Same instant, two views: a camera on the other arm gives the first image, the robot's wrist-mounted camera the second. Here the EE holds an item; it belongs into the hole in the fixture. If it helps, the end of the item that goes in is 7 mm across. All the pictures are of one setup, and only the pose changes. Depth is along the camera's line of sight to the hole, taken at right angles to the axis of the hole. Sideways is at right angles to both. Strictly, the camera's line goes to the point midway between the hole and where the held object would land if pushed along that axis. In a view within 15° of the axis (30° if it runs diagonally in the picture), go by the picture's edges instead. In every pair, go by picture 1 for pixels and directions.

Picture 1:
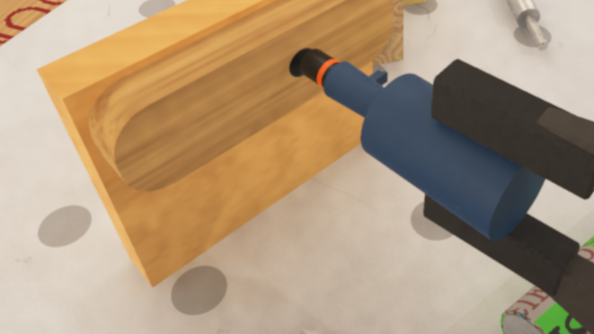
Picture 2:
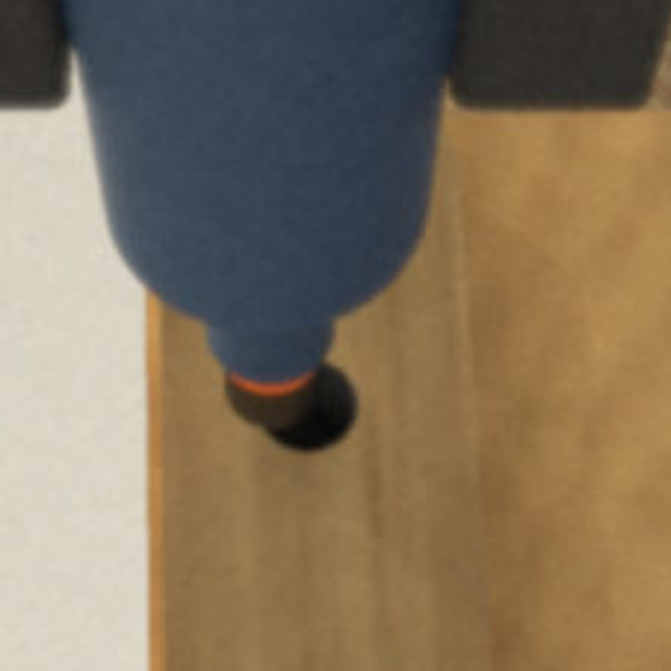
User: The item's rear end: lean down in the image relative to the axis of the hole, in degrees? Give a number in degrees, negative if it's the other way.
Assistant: -3
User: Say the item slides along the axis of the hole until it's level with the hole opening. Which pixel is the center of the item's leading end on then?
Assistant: (300, 54)
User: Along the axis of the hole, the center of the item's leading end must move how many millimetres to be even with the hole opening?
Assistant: 3.7 mm

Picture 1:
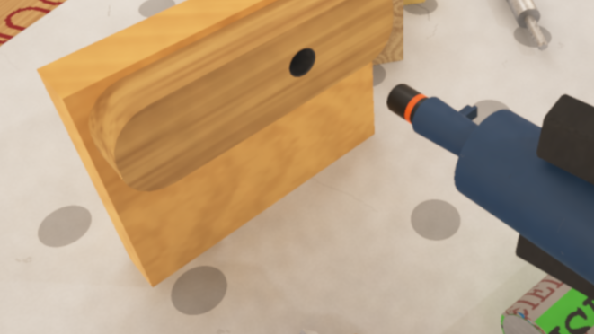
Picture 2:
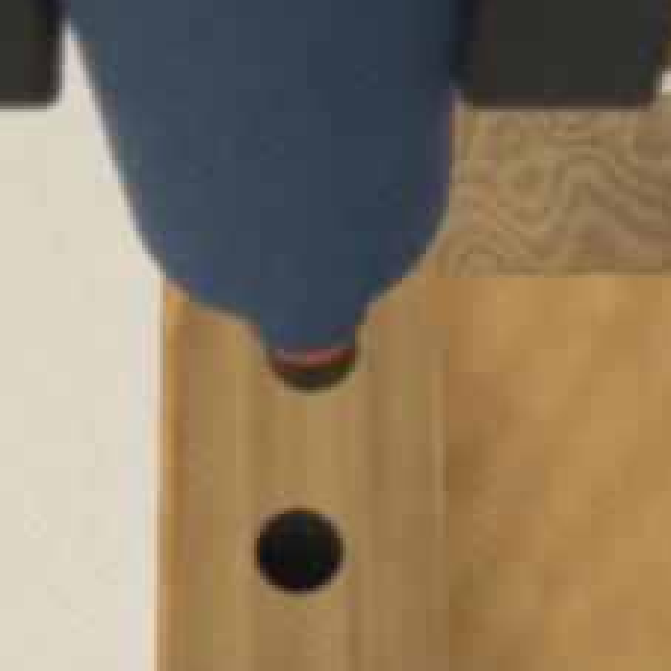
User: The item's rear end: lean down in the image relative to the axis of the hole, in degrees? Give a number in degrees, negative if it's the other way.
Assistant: -3
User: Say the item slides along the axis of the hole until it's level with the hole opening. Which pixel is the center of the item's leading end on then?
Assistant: (329, 49)
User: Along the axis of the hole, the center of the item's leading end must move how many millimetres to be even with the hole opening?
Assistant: 23.7 mm

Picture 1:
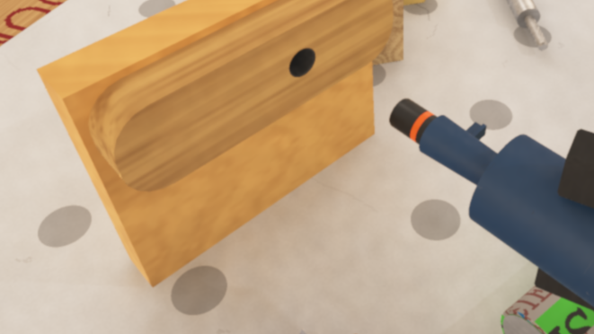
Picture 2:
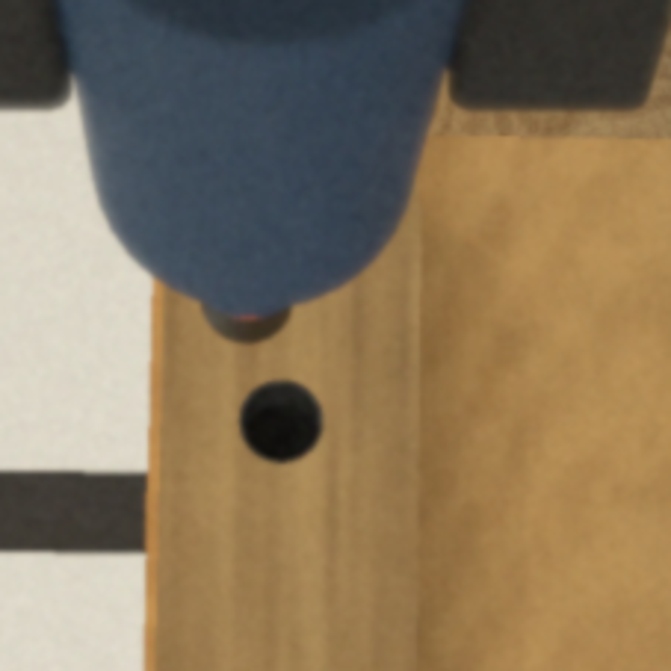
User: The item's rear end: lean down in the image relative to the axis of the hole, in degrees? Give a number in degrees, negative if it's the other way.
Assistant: -2
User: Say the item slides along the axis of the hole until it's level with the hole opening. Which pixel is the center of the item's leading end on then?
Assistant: (310, 47)
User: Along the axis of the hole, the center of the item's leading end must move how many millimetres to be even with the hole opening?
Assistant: 30.1 mm

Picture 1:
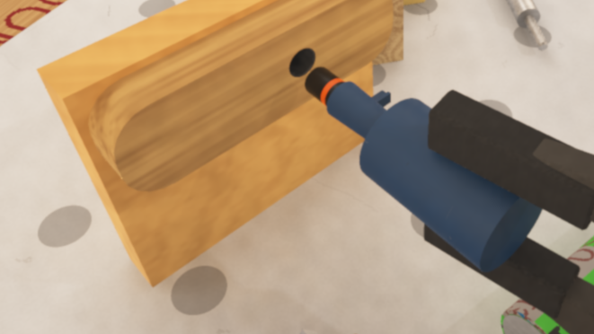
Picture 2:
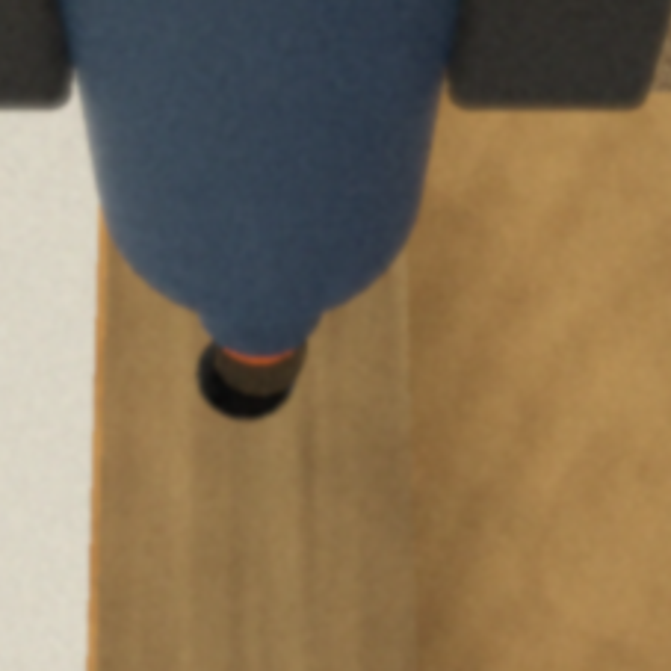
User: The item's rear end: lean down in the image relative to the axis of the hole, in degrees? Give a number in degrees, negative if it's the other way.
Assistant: 0
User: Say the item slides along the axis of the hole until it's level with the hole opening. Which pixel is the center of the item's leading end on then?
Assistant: (300, 67)
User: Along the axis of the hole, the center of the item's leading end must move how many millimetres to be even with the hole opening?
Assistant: 5.8 mm

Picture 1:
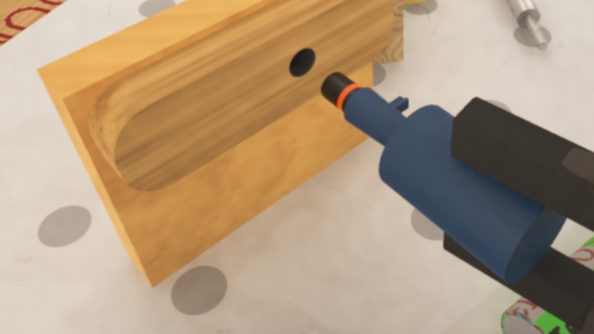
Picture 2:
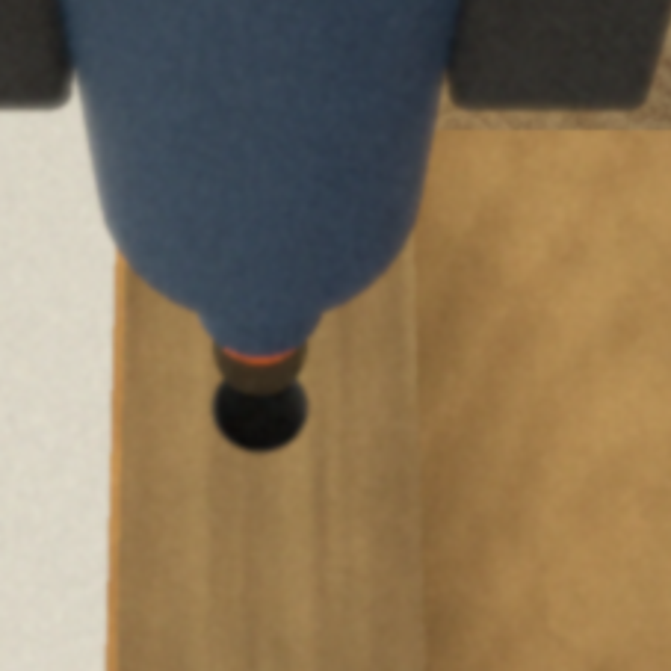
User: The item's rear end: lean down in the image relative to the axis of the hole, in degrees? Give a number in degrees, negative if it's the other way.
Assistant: 0
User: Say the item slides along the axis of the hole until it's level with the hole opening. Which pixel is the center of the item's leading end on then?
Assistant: (302, 62)
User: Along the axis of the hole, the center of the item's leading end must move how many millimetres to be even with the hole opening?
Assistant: 10.8 mm
